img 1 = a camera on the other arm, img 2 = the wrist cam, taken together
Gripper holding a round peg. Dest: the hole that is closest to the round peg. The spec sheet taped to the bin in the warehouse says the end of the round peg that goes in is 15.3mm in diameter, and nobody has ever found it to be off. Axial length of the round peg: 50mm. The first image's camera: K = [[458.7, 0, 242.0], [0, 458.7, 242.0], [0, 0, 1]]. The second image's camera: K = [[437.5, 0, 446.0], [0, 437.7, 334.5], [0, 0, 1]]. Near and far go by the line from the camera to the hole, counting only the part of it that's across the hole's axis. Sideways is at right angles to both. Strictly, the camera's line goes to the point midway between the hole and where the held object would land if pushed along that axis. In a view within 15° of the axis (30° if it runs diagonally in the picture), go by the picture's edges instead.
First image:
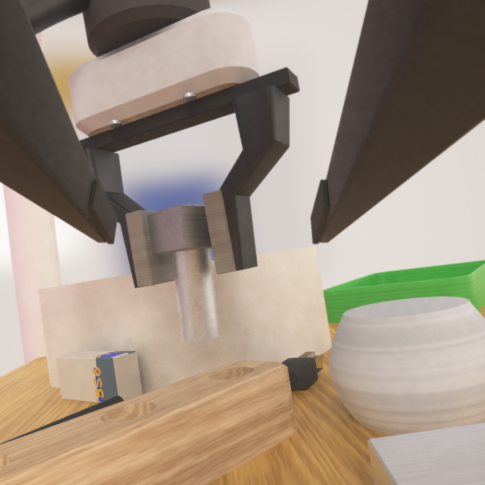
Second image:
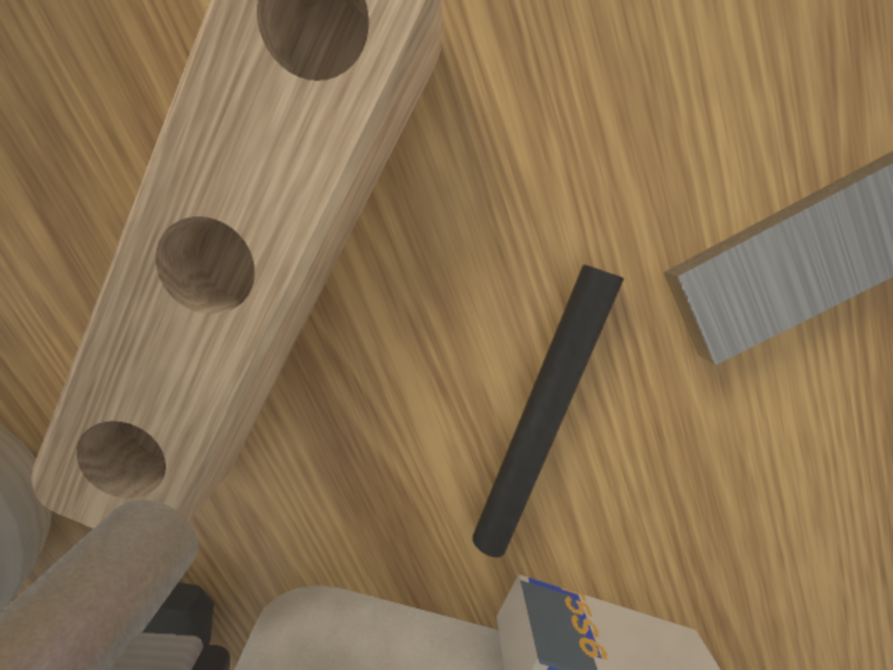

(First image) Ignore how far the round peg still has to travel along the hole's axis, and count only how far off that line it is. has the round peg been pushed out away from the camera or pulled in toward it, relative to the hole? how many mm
pushed out away from the camera, 11.1 mm
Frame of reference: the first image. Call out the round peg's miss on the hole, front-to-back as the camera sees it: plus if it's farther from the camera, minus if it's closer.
+11.1 mm
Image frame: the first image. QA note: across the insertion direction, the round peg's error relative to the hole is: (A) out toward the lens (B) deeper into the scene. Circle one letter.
B
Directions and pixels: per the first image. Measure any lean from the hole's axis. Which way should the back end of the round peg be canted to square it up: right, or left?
It should be canted left.
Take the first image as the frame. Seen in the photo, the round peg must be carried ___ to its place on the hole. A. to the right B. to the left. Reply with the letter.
A
